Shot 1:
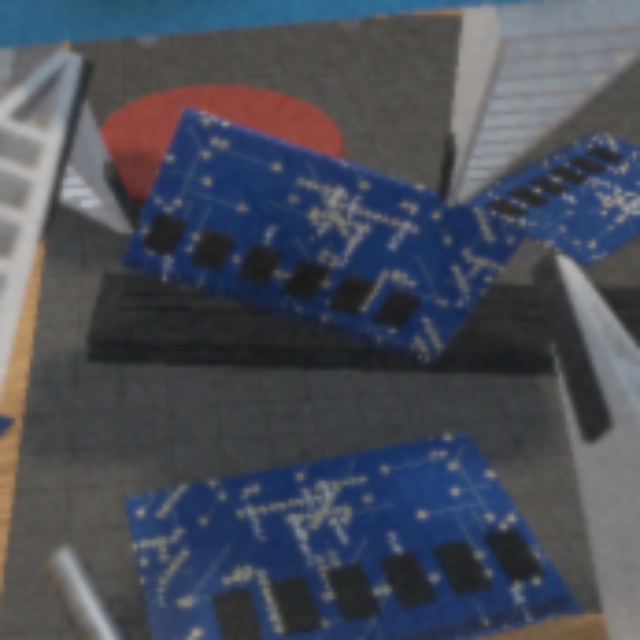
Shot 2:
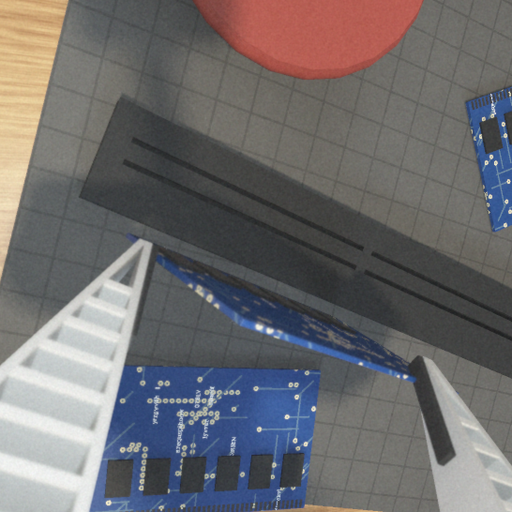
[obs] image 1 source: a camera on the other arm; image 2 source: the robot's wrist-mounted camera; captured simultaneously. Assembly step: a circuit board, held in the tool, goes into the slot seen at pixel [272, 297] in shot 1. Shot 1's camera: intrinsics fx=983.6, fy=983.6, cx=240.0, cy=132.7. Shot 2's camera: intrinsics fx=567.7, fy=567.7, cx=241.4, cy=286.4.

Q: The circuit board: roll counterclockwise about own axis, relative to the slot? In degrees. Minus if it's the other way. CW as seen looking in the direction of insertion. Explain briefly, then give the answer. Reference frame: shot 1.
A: Across its leading end, its midline runs from (129, 267) to (424, 359)
Matched to the slot, that would run from (128, 268) to (423, 357)
So it's rolled about 1° clockwise
So: -1

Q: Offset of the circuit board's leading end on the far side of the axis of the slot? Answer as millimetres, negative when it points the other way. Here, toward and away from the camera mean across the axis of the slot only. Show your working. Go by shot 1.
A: Shot 1: leading end at (280, 314), slot at (272, 297)
Shot 2: leading end at (247, 283), slot at (257, 199)
Let g be the gap along the axis, d the offset away from shot 1's camera, and s the offset to the right in shot 1
s ≈ 2.5 mm
In shot 1 it looks -4.8 mm out along the axis: 0.8 g + 0.6 d = -4.8
In shot 2 it looks 27.8 mm across the axis (down is positive): -0.87 d + 0.49 s = 27.8
Solving: g = 16.9 mm, d = -30.5 mm
So: -30.5

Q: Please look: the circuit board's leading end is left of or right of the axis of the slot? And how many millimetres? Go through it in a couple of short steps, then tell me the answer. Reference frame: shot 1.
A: Leading end at (280, 314), slot at (272, 297)
Gap along the axis ≈ 16.6 mm
Pushed straight in, it lands at (278, 359)
Its miss has a component of 7.9 px right
Scale that way ≈ 3.19 px/mm
Offset = 7.9 / 3.19 = 2.5 mm
So: Right, 2.5 mm

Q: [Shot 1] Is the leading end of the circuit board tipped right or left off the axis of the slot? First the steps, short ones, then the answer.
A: Leading end at (280, 314)
50 mm back along its center line: (349, 192)
If it were straight, that would be at (285, 164)
The difference has a component of 64.1 px right
At about 3.77 px/mm, that's 64.1 / 3.77 = 17.0 mm
Its rear end leans asin(17.0 / 50) = 20° that way, so its leading end points left
So: Left

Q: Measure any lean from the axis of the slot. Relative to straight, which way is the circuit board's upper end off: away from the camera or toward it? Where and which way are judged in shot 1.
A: Its upper end is off toward the camera.

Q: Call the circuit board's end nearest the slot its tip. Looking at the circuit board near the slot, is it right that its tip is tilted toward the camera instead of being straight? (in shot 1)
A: No
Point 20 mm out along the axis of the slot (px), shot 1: (274, 246)
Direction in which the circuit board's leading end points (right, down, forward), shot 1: [-0.34, 0.74, 0.57]
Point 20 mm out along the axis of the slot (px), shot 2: (280, 197)
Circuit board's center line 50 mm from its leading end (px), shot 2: (350, 351)
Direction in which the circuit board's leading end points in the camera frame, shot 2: [-0.55, -0.37, 0.75]
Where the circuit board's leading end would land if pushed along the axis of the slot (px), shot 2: (230, 278)

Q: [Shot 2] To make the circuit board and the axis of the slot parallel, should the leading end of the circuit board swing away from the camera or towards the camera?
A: Away
